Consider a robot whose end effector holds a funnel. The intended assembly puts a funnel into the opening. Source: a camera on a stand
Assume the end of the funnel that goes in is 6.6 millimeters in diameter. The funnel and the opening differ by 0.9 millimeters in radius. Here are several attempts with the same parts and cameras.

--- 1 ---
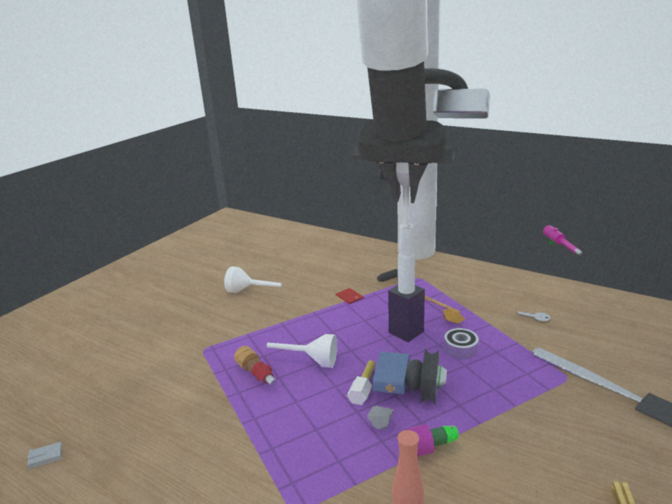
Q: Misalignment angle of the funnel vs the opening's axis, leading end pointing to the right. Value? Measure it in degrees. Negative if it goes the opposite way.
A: 0

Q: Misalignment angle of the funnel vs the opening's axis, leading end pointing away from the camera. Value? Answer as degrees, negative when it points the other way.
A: 0
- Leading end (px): (405, 226)
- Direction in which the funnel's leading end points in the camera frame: [0.05, 0.90, 0.44]
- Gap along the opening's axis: 1.4 mm

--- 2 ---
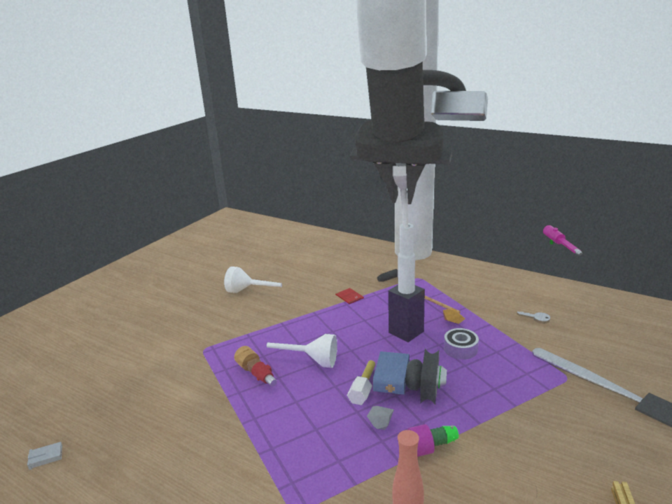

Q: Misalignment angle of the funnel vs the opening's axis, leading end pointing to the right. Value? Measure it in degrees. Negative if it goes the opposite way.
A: 3

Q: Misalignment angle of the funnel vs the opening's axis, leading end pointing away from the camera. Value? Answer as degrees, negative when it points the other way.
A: 3
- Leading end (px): (405, 226)
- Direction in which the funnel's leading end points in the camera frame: [0.11, 0.87, 0.48]
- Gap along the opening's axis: 0.4 mm
